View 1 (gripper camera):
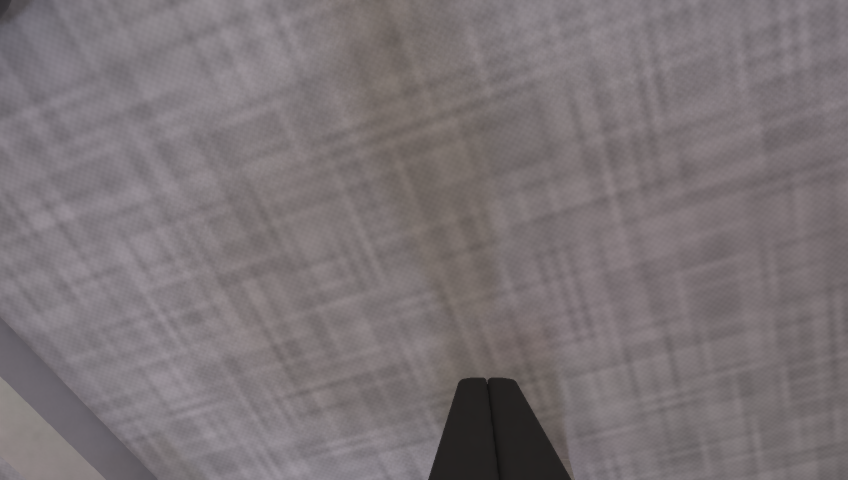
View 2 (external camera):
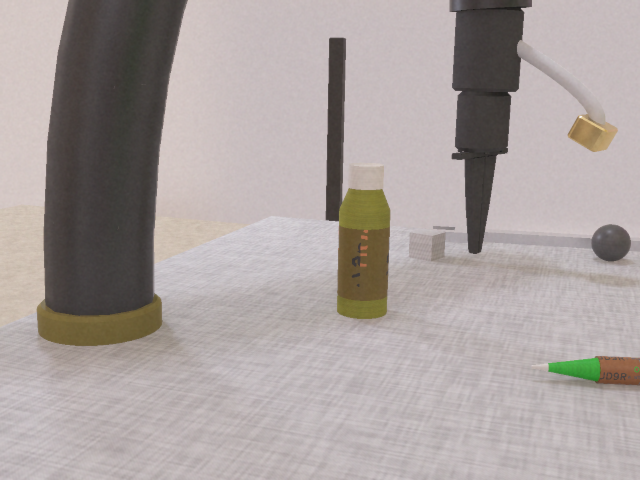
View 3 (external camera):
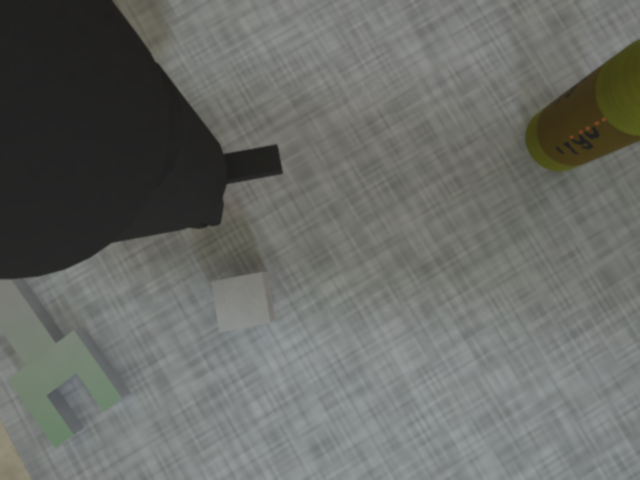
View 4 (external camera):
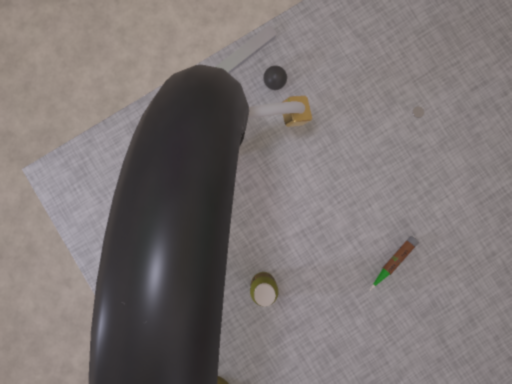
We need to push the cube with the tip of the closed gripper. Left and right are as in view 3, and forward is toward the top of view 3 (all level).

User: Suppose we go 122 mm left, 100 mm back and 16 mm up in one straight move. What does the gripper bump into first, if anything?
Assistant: Nothing
